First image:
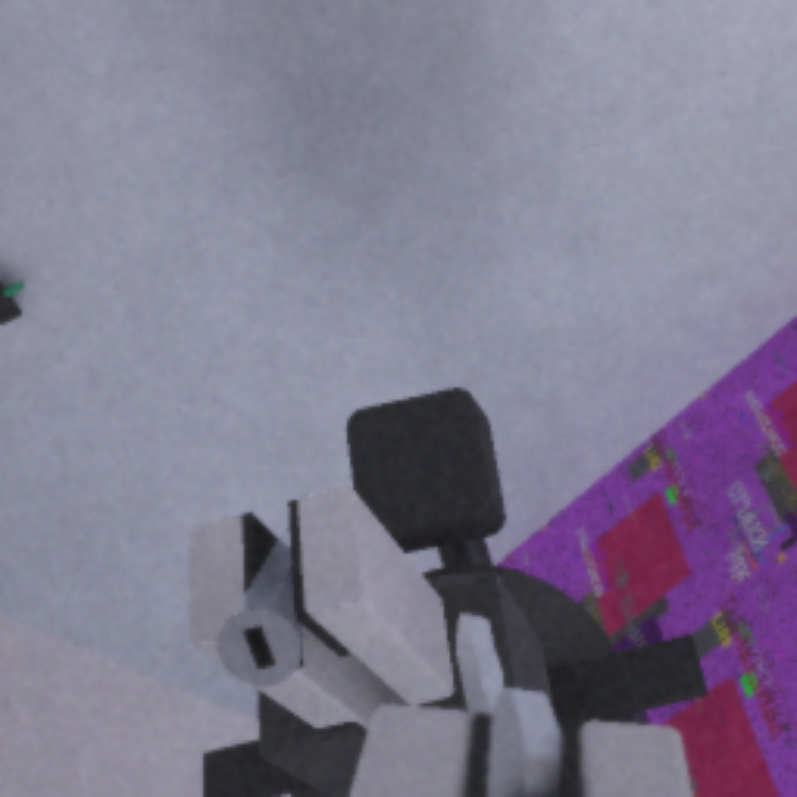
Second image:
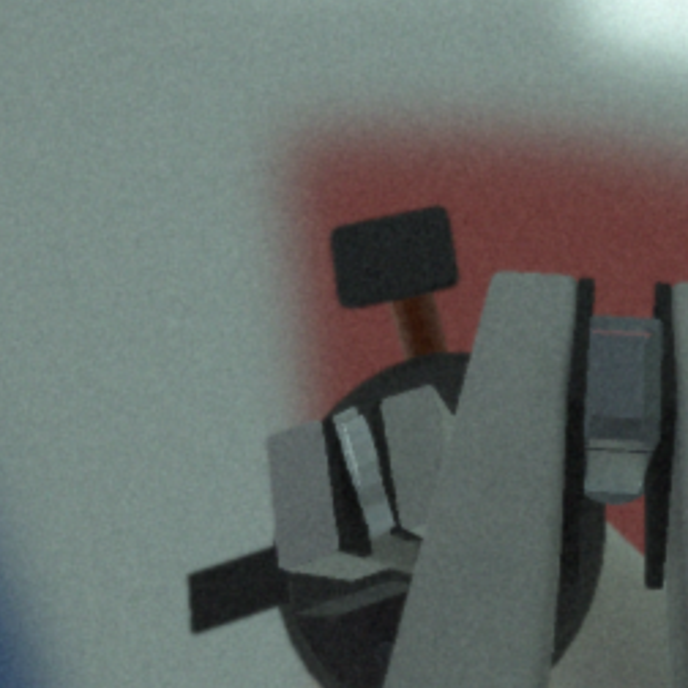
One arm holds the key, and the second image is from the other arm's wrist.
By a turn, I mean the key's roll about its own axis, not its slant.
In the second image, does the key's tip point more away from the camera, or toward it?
Toward
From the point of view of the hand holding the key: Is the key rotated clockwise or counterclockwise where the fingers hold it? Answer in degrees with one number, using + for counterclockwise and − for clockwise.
-9
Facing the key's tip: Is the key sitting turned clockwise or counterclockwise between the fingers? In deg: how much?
9° counterclockwise
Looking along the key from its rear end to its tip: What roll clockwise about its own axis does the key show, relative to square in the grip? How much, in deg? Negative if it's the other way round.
9
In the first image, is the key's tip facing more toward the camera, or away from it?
Away
